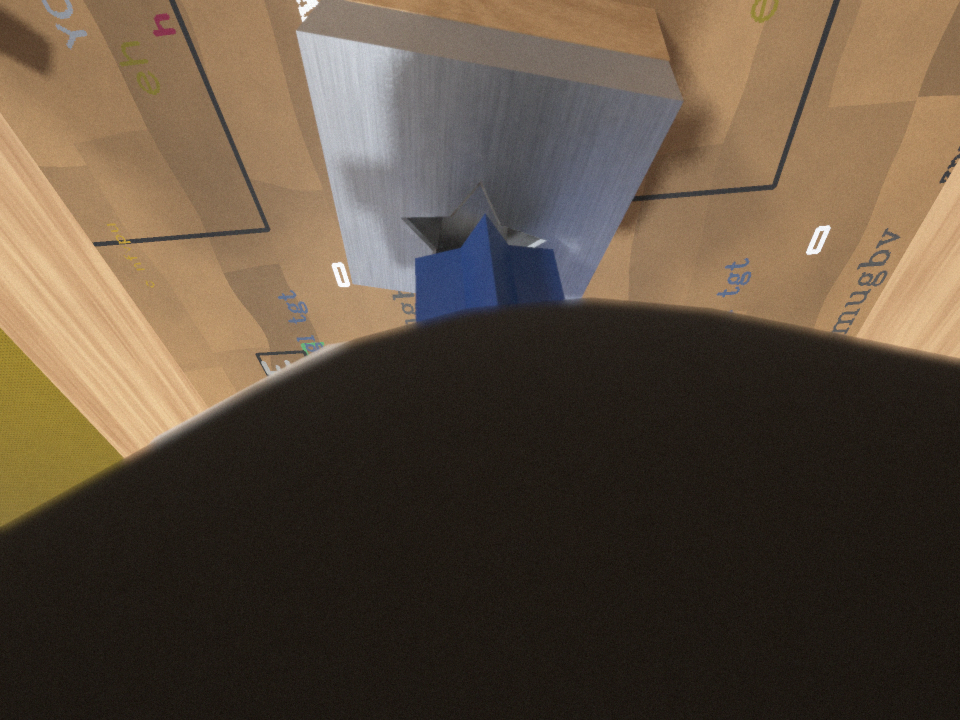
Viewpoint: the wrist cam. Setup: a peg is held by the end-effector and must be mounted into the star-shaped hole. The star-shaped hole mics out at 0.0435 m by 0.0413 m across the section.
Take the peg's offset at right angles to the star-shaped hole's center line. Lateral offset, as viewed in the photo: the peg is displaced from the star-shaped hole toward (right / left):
Right

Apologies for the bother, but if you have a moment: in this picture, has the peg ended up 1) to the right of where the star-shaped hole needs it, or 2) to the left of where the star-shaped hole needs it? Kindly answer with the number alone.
1

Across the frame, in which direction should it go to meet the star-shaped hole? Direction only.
left

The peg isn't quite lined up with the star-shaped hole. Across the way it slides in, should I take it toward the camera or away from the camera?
away

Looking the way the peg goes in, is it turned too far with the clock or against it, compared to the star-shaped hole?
Against it

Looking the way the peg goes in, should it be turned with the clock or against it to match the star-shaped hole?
With it

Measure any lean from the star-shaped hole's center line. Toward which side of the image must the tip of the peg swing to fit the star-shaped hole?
Right

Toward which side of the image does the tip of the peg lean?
Left

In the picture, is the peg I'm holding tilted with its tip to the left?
Yes

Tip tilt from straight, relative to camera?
2° toward the camera.

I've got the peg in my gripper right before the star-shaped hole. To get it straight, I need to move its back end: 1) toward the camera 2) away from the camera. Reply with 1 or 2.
1

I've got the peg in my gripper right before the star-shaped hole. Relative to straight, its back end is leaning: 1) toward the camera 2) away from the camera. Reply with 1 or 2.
2
